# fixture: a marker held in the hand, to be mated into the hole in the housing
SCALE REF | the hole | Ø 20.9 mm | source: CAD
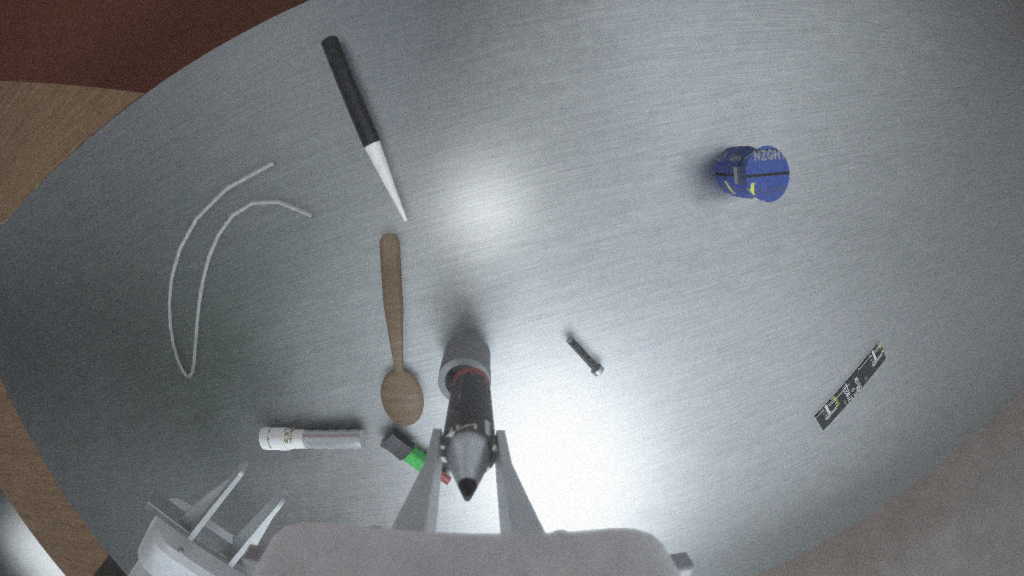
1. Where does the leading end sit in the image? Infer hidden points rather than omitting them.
(471,384)

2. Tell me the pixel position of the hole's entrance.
(464,382)

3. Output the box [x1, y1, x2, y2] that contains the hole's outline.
[444, 364, 483, 398]

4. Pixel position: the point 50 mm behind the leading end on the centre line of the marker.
(469,422)

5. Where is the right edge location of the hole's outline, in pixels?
(483,384)

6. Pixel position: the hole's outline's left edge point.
(444,380)

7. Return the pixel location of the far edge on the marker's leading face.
(469,400)

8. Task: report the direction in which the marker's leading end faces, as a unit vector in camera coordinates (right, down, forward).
[-0.08, -0.09, 0.99]

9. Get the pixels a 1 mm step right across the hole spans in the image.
1.9

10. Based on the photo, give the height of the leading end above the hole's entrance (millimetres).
11 mm

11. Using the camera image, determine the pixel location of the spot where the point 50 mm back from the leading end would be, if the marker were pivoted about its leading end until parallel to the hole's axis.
(467,443)

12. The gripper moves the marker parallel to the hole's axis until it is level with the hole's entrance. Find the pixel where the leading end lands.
(471,374)

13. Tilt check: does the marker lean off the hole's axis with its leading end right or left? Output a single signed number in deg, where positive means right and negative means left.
-0.4

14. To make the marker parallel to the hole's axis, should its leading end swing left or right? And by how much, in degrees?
right, 0.4°

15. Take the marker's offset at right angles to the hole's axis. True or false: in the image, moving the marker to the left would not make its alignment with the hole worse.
True

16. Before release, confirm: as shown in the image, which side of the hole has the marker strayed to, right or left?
Right

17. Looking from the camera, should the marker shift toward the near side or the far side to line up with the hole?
Far side

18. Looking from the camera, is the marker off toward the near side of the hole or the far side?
Near side

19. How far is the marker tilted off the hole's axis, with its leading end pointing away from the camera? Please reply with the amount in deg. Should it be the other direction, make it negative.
11.3

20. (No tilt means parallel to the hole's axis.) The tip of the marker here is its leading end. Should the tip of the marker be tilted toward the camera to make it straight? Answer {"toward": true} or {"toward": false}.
{"toward": true}
